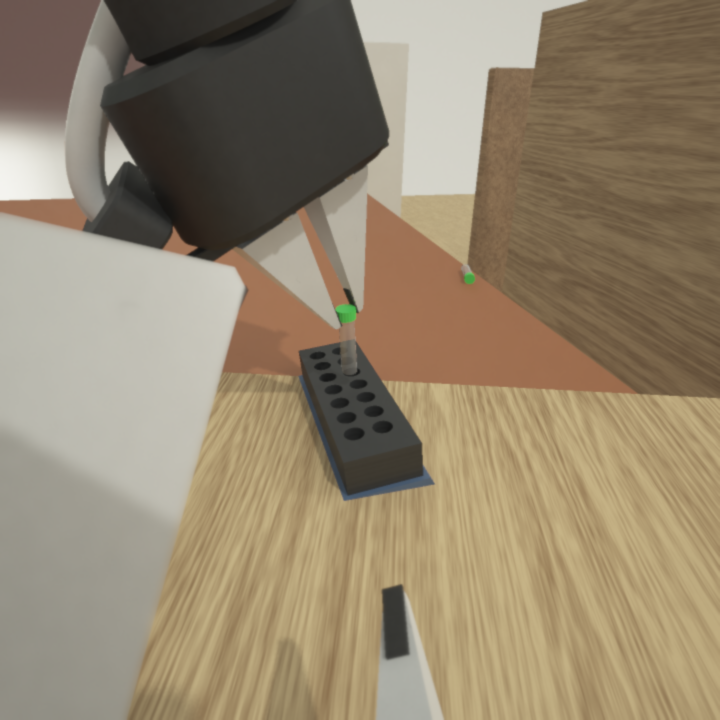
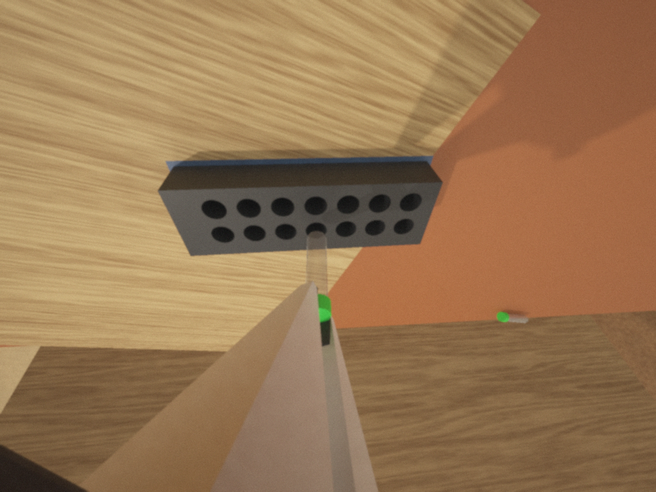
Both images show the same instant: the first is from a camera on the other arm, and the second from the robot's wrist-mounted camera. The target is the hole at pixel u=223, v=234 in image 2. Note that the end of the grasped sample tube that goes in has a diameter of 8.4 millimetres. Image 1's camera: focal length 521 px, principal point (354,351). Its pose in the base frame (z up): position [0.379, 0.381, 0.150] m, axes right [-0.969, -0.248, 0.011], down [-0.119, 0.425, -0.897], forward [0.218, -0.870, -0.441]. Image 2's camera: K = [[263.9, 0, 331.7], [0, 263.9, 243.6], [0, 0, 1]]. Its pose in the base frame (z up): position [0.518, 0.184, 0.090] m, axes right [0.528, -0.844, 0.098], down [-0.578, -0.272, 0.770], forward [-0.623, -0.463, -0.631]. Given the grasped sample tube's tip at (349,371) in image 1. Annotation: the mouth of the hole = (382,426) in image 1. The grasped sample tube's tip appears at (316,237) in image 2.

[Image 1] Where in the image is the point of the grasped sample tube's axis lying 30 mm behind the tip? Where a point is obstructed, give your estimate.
(346,323)
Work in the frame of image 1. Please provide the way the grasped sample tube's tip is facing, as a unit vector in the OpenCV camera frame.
[0.05, 0.86, 0.51]
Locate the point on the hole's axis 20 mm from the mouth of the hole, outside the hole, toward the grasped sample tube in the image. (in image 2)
(213,267)
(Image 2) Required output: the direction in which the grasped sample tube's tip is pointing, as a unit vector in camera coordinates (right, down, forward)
[-0.04, -0.72, 0.70]
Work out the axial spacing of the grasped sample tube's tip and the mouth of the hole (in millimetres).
9.4 mm
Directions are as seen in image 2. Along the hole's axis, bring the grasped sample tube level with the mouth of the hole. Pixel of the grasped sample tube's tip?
(315,223)
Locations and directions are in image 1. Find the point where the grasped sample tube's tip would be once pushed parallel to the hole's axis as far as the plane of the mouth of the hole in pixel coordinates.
(351,385)
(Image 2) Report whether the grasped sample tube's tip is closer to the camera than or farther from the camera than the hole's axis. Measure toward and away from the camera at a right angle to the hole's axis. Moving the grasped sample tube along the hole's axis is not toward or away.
Closer
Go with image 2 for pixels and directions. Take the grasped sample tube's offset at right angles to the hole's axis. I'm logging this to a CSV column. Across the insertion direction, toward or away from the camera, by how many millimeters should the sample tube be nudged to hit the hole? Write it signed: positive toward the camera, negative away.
-13.1
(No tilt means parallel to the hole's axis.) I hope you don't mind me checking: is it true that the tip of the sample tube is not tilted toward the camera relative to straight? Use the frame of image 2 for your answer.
No
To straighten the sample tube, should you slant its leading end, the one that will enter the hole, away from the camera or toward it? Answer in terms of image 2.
away
